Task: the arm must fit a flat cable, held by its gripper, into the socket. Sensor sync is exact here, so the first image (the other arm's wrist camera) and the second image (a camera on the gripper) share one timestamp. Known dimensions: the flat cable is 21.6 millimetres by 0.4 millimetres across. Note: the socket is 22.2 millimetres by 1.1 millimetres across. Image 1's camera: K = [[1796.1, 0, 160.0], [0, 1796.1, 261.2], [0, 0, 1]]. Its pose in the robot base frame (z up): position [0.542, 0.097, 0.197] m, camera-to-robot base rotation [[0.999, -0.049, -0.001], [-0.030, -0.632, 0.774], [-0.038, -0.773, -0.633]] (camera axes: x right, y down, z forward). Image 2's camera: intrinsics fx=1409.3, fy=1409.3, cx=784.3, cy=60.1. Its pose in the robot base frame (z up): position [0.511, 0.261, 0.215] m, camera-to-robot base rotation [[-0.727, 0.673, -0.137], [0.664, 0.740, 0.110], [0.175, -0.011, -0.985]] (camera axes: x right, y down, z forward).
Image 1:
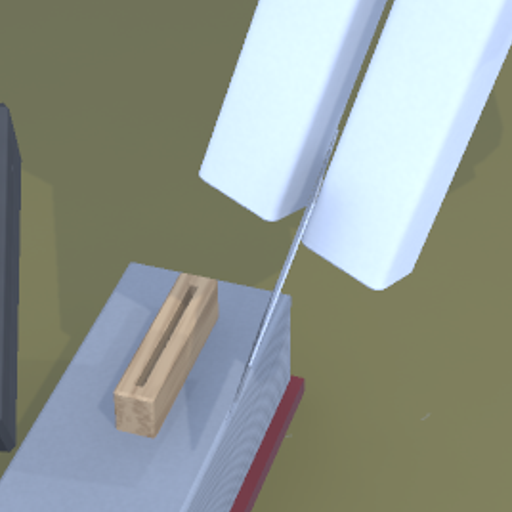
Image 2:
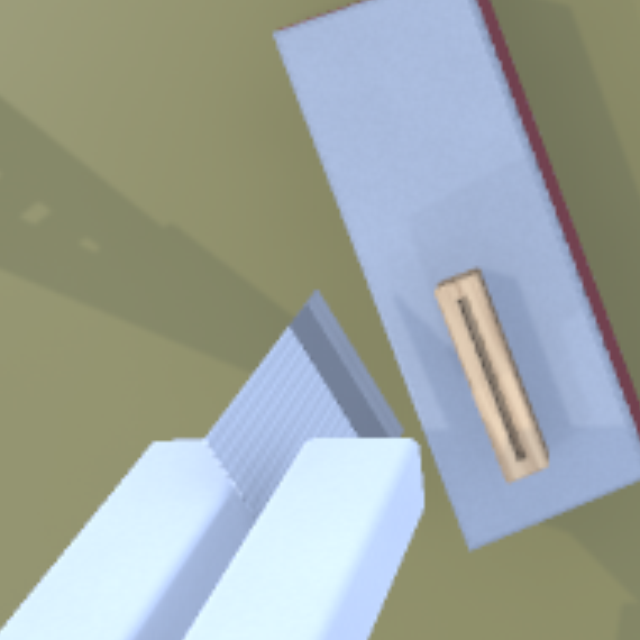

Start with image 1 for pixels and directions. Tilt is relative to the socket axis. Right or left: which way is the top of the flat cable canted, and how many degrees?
Right, 18.3 degrees

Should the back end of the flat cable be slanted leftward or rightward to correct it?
It should be slanted leftward.

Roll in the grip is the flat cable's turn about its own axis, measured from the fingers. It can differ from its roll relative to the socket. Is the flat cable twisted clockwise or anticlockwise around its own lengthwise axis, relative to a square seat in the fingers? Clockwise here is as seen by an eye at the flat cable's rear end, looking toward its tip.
Anticlockwise

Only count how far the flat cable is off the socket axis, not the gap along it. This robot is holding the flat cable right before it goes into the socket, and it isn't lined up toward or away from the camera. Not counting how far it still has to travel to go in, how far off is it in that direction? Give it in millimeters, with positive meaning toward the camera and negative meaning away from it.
+13.1 mm

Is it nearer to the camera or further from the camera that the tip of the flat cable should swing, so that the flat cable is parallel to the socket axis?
Further

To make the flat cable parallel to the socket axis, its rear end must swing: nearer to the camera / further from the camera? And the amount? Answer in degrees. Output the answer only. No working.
Nearer, 6.3 degrees

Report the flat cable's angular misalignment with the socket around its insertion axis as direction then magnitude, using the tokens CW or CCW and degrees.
CCW 6.5

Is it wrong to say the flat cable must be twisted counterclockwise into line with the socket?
Yes

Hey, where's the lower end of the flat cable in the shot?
[241, 381]

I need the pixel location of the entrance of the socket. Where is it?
[167, 332]

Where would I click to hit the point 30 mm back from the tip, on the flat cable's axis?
[313, 196]

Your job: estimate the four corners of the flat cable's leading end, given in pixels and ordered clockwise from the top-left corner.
[253, 341], [256, 342], [228, 424], [225, 423]

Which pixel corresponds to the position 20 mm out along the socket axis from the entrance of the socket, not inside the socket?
[161, 220]

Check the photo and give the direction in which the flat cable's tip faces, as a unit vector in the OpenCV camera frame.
[-0.28, 0.81, 0.52]

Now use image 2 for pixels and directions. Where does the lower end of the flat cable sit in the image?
[360, 361]

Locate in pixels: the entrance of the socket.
[491, 379]

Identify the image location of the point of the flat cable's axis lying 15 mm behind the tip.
[321, 424]

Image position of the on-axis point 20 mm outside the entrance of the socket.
[486, 416]

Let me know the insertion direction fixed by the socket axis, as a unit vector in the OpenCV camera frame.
[-0.17, 0.01, 0.98]

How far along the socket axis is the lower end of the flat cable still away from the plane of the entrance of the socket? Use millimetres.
2.6 mm

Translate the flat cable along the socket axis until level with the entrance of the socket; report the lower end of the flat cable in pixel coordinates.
[362, 357]

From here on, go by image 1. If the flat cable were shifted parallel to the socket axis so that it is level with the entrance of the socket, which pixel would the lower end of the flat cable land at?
[241, 395]
